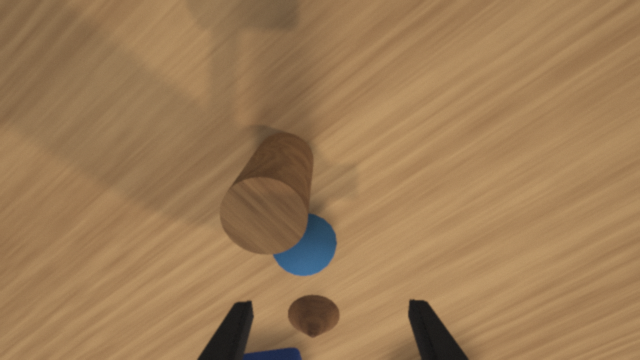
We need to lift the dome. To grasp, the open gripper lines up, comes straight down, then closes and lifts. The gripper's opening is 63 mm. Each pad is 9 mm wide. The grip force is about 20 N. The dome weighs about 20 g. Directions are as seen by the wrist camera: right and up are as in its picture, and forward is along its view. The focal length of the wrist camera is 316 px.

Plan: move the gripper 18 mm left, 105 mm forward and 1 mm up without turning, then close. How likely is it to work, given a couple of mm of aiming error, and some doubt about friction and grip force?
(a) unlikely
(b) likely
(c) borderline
c
